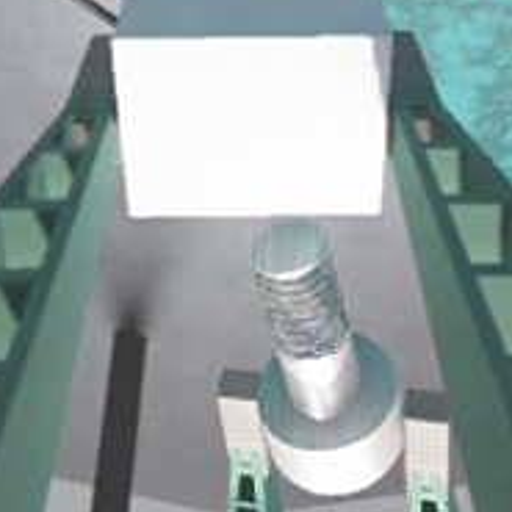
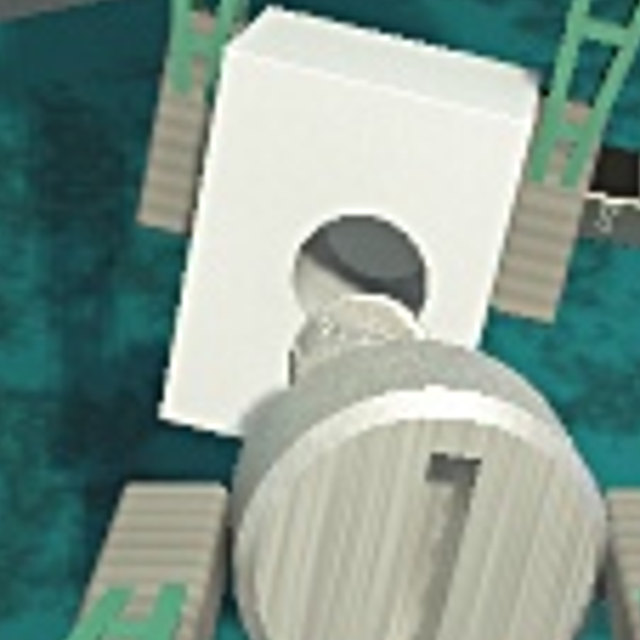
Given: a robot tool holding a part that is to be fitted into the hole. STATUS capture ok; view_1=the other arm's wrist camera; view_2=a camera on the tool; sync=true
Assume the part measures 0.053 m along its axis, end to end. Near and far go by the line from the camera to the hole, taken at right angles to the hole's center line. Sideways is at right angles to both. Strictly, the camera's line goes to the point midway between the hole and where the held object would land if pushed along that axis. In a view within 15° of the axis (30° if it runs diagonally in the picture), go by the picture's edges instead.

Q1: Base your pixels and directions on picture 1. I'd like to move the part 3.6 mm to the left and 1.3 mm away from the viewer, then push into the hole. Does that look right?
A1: Not yet. Swing the part's tail end 12 degrees to the left and 4 degrees away from the viewer, pivoting on its tip. Then make that move, and slide it straight in.
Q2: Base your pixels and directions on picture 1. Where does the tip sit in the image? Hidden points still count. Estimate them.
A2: (287, 245)
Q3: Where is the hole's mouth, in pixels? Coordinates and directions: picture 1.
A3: (269, 118)
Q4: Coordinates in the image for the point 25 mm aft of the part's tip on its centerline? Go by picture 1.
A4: (312, 338)
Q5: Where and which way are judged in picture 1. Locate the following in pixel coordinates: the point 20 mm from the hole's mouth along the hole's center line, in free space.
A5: (269, 202)
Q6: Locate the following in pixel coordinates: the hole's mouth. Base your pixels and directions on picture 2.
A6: (360, 281)
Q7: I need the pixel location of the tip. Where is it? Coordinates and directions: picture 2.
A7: (360, 360)
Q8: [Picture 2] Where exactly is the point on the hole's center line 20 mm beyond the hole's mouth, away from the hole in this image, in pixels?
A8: (338, 335)
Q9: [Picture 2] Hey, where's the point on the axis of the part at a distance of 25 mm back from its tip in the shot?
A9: (387, 445)
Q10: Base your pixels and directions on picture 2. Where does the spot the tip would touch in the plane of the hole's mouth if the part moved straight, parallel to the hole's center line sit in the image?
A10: (390, 277)
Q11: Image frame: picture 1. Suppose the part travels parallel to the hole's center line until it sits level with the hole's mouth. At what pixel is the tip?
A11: (289, 122)
